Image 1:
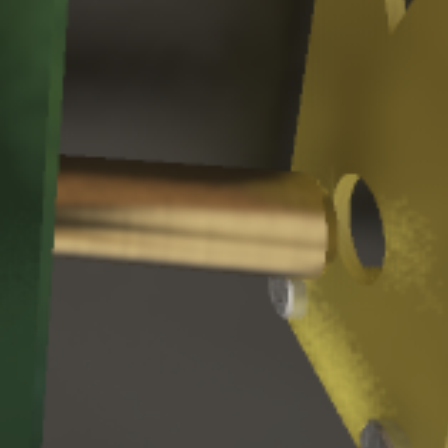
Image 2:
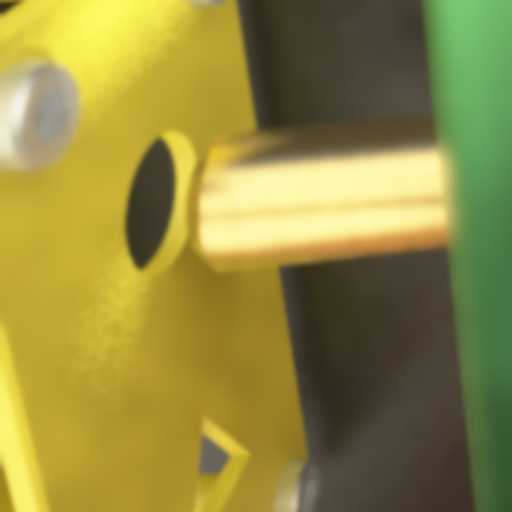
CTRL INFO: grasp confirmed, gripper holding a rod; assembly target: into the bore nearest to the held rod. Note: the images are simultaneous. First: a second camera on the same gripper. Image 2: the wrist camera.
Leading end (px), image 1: (325, 227)
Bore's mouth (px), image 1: (357, 228)
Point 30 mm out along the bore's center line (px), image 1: (52, 221)
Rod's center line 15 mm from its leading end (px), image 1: (168, 214)
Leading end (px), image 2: (204, 202)
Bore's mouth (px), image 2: (163, 202)
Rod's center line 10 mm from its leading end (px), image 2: (339, 189)
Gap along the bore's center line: 3 mm
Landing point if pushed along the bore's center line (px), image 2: (163, 203)
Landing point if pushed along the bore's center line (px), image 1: (357, 227)
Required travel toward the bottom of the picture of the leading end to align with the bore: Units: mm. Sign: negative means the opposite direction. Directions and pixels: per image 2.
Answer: 0
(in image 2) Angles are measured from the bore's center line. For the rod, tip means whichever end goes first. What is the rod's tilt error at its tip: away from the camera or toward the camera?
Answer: The tip is off by 5° toward the camera.
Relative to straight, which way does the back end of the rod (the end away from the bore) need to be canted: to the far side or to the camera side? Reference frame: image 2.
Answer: Camera side
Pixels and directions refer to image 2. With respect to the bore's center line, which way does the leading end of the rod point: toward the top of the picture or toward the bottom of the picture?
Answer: Down
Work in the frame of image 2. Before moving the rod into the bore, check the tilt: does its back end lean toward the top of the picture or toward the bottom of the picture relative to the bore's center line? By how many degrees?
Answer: Up, 4°
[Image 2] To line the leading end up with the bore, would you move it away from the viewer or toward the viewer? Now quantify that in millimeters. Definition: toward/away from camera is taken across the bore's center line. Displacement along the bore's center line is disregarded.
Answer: 0 mm
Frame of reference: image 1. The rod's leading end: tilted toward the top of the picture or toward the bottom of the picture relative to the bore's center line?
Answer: Down
